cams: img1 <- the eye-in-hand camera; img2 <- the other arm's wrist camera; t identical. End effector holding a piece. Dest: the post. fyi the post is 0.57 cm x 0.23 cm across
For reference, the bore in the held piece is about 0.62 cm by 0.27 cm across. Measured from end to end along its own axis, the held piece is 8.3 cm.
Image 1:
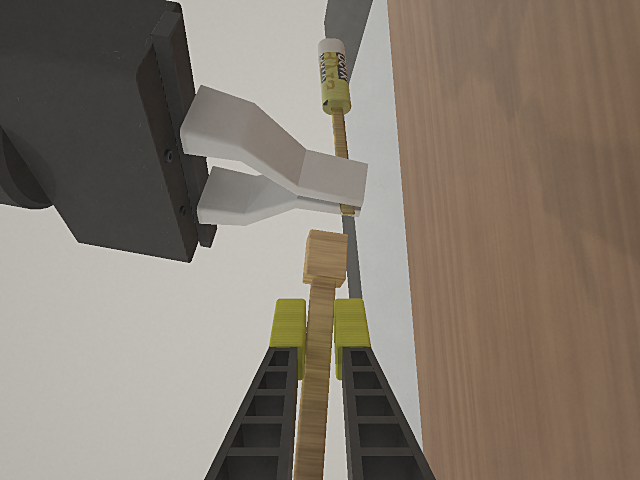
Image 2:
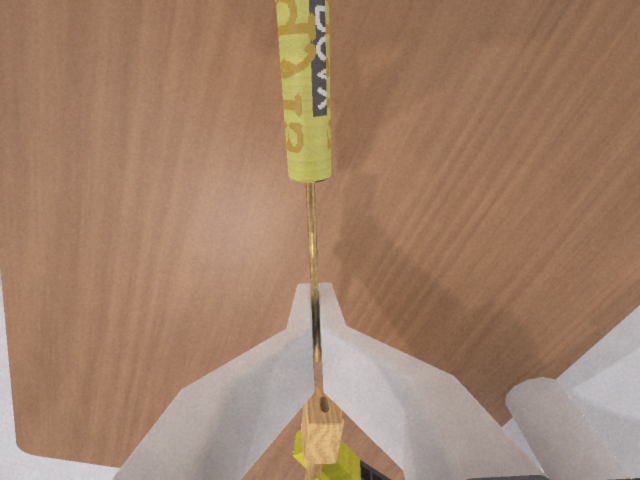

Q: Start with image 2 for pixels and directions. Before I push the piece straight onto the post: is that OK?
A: No. Swing the piece's back end 9° right and 7° away from the camera, pivoting on its leading end. Turn it 4° counterclockwise, as seen from its back end. Move the piece 1.5 mm left and 9.2 mm away from the camera. Then guide it straight on.
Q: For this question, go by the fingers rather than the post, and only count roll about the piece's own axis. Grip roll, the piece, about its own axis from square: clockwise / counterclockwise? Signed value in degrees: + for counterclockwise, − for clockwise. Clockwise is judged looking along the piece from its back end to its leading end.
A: -10
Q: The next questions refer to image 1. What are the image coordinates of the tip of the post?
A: (347, 214)
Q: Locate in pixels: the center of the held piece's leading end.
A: (327, 237)
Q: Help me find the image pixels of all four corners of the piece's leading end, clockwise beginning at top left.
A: (310, 228), (348, 234), (342, 245), (306, 240)
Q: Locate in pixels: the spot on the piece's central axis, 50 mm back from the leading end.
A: (316, 374)
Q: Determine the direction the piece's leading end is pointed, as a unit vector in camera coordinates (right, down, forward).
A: [0.08, -0.91, 0.41]
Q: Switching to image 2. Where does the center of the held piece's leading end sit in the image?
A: (324, 404)
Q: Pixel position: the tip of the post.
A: (317, 356)
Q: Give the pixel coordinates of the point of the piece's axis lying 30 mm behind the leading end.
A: (313, 468)
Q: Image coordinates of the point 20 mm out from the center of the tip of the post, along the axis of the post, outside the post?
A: (319, 396)
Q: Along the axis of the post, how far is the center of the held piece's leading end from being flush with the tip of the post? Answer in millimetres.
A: 11.7 mm
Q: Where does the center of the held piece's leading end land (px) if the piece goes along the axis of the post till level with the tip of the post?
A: (323, 379)
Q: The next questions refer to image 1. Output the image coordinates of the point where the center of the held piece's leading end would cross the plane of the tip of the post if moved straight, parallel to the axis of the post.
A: (325, 212)
